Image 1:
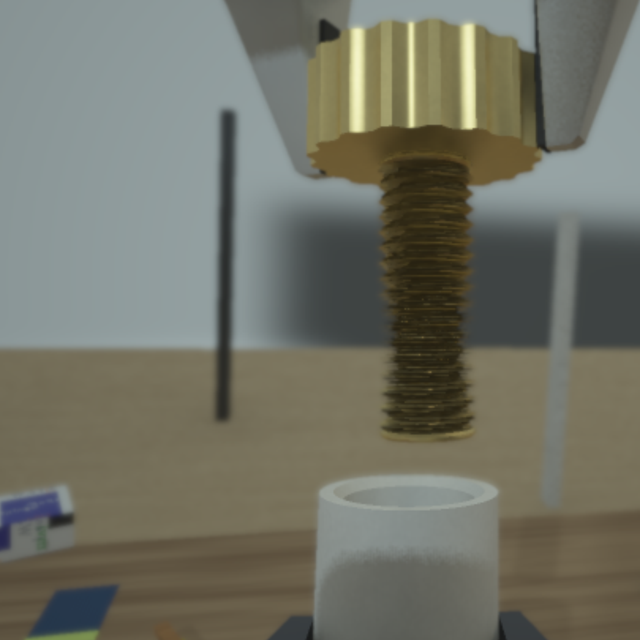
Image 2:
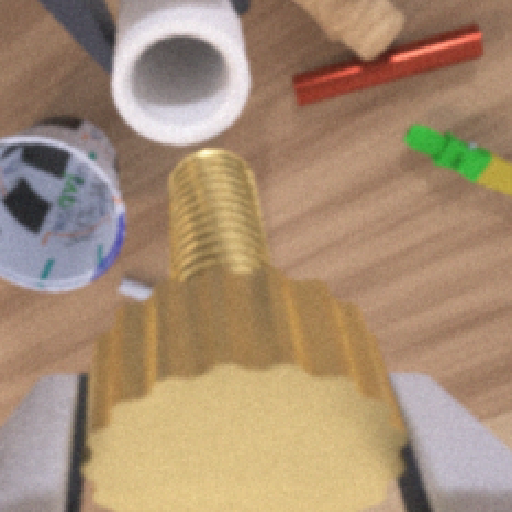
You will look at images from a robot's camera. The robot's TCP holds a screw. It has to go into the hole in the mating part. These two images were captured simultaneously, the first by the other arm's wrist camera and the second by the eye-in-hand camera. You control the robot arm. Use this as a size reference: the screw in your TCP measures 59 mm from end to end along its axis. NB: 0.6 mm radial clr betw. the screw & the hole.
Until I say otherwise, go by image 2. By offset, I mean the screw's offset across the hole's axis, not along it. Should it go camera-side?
Yes.
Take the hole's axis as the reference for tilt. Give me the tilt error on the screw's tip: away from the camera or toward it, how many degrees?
Away from the camera, 2.2°
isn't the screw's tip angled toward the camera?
no
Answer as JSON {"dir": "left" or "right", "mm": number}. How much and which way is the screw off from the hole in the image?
{"dir": "right", "mm": 4}
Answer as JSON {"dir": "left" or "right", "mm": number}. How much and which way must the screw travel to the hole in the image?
{"dir": "left", "mm": 4}
